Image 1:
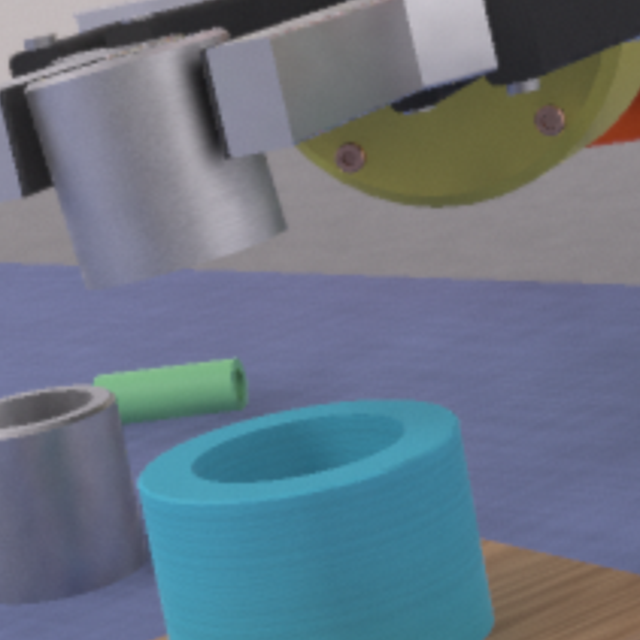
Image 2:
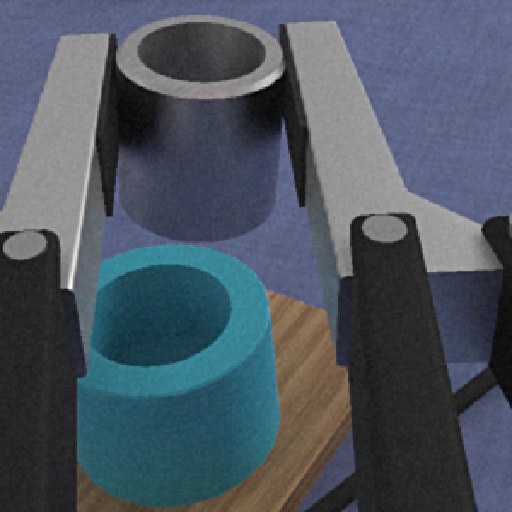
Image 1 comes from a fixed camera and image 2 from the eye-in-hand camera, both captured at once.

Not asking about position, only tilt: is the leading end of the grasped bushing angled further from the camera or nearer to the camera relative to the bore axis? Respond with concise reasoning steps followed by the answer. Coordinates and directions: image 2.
Leading end at [197, 192]
20 mm back along its center line: [200, 84]
If it were straight, that would be at [182, 82]
The difference has a component of 3.7 px nearer to the camera
At about 3.03 px/mm, that's 3.7 / 3.03 = 1.2 mm
Its rear end leans asin(1.2 / 20) = 3° that way, so its leading end points further from the camera
=> further

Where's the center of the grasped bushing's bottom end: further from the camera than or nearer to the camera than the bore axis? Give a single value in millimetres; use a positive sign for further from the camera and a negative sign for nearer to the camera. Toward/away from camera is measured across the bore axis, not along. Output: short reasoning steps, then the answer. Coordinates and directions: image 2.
Image 2: leading end at [197, 192], bore at [156, 312]
Image 1: leading end at [187, 258], bore at [298, 447]
Let g be the gap along the axis, d the offset away from image 2's camera, and s the offset to the right in image 2
s ≈ 9.9 mm
In image 2 it looks 17.4 mm out along the axis: 0.76 g + 0.65 d - 0.03 s = 17.4
In image 1 it looks 25.2 mm out along the axis: 0.97 g - 0.24 d + 0.07 s = 25.2
Solving: g = 24.8 mm, d = -1.8 mm
=> -1.8

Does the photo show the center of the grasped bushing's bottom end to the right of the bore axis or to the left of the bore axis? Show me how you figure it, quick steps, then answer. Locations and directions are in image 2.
Leading end at [197, 192], bore at [156, 312]
Gap along the axis ≈ 24.8 mm
Pushed straight in, it lands at [214, 310]
Its miss has a component of 56.8 px to the right
Scale that way ≈ 5.71 px/mm
Offset = 56.8 / 5.71 = 9.9 mm
=> right

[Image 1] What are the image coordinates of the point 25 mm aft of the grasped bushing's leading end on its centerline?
[126, 61]

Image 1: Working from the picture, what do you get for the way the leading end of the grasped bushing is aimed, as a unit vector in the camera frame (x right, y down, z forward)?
[0.28, 0.96, 0.09]

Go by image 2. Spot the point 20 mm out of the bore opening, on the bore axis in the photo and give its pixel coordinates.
[140, 219]

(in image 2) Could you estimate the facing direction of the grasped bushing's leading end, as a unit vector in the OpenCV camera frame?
[-0.01, 0.86, 0.52]

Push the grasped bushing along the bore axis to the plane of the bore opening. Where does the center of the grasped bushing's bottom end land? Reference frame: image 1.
[224, 452]
